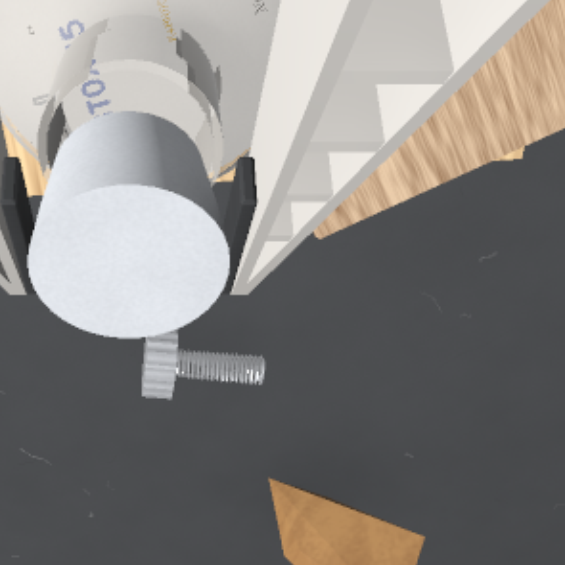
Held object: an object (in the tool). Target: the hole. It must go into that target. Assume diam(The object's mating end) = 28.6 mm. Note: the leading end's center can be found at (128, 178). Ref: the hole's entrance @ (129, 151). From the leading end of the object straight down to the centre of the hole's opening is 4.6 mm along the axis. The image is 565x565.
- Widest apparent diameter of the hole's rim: 167 px
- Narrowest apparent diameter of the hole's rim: 153 px
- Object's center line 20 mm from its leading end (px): (128, 254)
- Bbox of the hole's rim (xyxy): [46, 69, 212, 223]
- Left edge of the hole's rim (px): (46, 143)
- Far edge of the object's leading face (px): (122, 237)
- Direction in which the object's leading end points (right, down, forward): [0.00, -0.70, 0.72]
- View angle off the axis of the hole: 26°
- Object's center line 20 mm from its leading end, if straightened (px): (123, 241)
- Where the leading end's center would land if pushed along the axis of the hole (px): (129, 166)

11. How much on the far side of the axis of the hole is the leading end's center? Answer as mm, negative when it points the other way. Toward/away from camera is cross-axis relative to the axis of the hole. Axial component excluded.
3

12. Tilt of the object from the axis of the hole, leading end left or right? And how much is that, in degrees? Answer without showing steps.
Left, 3°

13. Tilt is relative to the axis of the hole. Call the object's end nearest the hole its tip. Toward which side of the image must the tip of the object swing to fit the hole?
Right

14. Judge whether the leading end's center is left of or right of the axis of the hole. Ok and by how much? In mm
0 mm

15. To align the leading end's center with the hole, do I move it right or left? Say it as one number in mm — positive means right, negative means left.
0

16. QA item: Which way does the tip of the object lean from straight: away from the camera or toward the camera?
The tip leans 7° toward the camera.
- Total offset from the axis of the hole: 3 mm
